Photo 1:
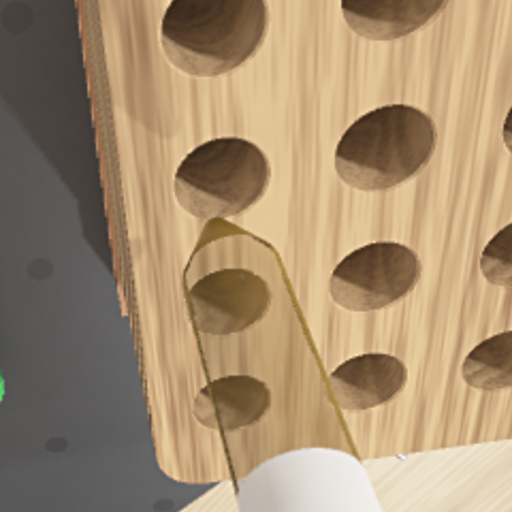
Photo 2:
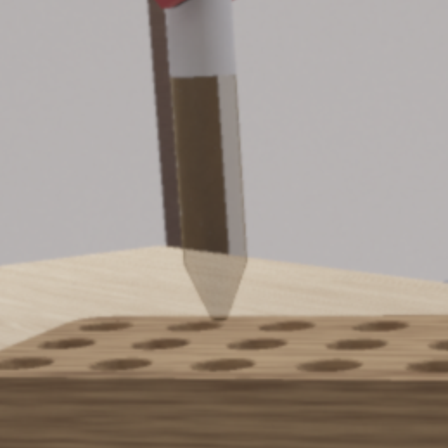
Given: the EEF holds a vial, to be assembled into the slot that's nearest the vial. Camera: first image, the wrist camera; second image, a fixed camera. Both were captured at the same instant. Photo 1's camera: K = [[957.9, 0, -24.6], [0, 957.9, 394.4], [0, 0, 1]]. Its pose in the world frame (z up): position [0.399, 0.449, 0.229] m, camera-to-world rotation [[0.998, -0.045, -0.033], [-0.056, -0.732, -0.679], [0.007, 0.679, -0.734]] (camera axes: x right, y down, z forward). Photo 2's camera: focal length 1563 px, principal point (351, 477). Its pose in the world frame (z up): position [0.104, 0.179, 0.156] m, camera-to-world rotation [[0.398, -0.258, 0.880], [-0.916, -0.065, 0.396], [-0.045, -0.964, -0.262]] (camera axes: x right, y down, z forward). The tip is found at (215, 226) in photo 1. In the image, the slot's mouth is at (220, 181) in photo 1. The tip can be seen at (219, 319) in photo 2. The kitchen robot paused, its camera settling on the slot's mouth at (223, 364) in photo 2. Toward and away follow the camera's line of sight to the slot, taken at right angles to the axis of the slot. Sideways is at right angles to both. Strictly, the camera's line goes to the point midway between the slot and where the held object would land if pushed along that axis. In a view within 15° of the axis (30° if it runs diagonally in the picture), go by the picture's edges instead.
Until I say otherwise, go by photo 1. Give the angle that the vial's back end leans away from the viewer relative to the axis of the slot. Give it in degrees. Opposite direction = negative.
0

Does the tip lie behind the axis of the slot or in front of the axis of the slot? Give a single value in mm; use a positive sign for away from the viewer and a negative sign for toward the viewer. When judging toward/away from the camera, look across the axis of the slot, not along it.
0.2

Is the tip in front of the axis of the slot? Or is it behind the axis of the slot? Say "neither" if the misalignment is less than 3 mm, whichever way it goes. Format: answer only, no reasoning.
neither

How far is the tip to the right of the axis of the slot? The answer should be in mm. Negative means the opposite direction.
-3.2

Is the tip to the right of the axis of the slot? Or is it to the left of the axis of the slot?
Left
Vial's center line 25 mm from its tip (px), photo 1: (246, 323)
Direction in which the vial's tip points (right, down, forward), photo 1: [0.00, -0.68, 0.73]
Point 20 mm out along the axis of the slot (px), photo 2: (217, 283)
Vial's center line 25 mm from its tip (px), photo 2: (212, 215)
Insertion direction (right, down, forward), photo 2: [0.05, 0.96, 0.26]
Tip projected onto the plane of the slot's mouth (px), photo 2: (222, 367)
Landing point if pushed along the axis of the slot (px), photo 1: (202, 189)

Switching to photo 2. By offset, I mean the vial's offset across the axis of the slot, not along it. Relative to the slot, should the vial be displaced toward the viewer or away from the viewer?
Away from the viewer

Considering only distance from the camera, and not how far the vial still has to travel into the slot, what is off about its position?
It is too close to the camera
